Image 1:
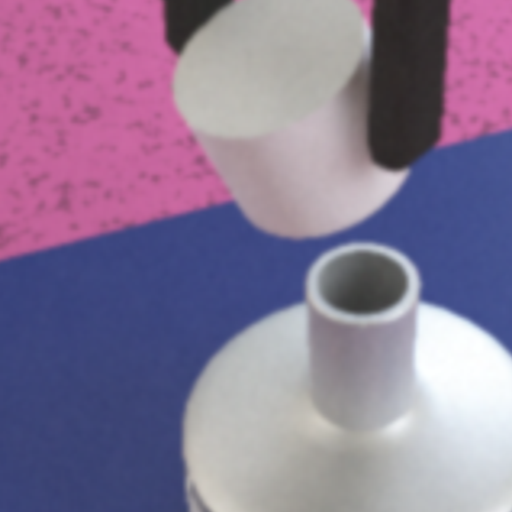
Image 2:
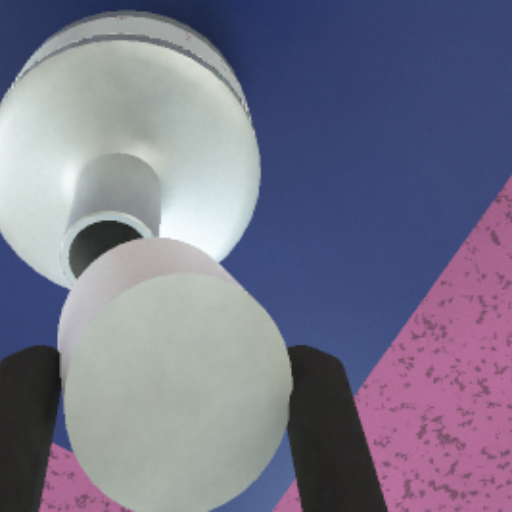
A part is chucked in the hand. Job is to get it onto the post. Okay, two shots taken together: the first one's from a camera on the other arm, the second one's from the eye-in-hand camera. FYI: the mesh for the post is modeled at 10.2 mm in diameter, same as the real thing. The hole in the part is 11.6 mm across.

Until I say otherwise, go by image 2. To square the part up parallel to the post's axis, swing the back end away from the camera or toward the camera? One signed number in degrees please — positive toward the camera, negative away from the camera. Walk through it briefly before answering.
Leading end at (152, 333)
10 mm back along its center line: (173, 376)
If it were straight, that would be at (149, 417)
The difference has a component of 37.0 px toward the camera
At about 11.64 px/mm, that's 37.0 / 11.64 = 3.2 mm
Its back end leans asin(3.2 / 10) = 19° that way, so its leading end points away from the camera
Answer: -19

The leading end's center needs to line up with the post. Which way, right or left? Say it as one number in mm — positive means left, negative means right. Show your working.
Leading end at (152, 333), post at (109, 258)
Gap along the axis ≈ 11.1 mm
Pushed straight on, it lands at (154, 264)
Its miss has a component of 45.8 px right
Scale that way ≈ 9.84 px/mm
Offset = 45.8 / 9.84 = 4.7 mm
Answer: 4.7

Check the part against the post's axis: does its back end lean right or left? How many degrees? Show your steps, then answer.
Leading end at (152, 333)
10 mm back along its center line: (173, 376)
If it were straight, that would be at (149, 417)
The difference has a component of 20.1 px right
At about 13.33 px/mm, that's 20.1 / 13.33 = 1.5 mm
Its back end leans asin(1.5 / 10) = 9° that way, so its leading end points left
Answer: 9° right
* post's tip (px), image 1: (362, 282)
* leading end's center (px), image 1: (325, 162)
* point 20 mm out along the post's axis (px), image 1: (362, 105)
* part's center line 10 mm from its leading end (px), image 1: (282, 84)
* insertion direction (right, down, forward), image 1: [-0.03, 0.71, 0.70]
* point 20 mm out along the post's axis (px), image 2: (89, 399)
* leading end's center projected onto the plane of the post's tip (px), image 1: (327, 255)

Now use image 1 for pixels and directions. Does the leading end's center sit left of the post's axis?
yes

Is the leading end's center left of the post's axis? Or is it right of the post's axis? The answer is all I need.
left
